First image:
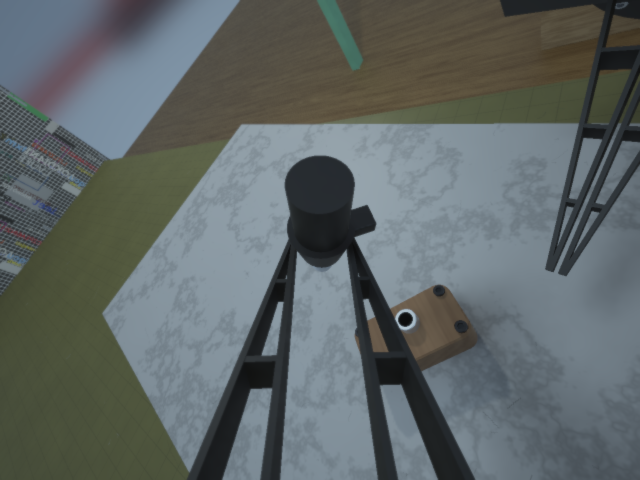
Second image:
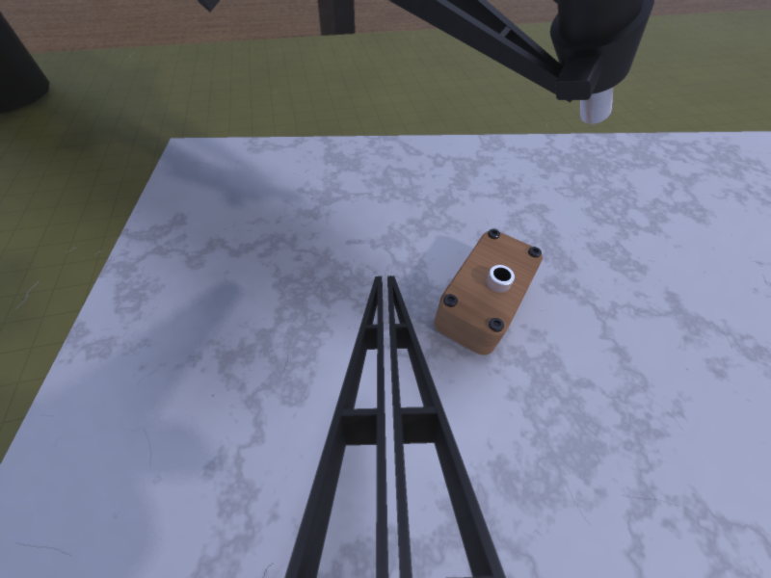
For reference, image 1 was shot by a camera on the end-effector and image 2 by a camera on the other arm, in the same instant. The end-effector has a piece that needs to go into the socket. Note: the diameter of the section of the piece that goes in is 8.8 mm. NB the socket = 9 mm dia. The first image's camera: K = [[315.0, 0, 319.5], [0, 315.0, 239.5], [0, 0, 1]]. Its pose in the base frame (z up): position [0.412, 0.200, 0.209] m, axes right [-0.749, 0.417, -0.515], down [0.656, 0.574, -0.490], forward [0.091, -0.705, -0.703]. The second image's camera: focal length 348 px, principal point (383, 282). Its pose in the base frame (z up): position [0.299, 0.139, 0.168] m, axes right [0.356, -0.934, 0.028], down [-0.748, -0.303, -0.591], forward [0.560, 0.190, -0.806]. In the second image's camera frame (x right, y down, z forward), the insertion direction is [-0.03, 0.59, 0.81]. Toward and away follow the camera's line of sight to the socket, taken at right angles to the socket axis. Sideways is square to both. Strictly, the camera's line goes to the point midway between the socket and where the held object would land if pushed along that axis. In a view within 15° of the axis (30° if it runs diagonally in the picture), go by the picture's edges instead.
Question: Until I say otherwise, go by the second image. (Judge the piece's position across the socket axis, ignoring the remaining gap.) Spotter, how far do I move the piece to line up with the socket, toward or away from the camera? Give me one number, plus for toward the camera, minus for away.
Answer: +9 mm
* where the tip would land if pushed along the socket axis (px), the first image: (390, 321)
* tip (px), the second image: (595, 113)

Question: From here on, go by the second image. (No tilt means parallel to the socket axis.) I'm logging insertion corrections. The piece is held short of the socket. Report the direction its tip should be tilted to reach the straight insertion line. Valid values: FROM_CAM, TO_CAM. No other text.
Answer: TO_CAM

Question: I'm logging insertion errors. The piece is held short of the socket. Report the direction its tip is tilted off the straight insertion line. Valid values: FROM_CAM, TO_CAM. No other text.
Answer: FROM_CAM
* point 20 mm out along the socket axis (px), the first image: (393, 307)
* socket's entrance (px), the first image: (405, 319)
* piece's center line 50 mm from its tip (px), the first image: (320, 198)
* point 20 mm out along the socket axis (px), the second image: (515, 247)

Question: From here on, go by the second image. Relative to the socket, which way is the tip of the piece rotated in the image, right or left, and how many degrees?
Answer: Right, 19 degrees
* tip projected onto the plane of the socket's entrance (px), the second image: (514, 266)
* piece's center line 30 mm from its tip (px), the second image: (598, 26)
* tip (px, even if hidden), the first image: (322, 262)
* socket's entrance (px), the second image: (502, 274)
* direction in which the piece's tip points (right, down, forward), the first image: [0.02, 0.42, 0.91]
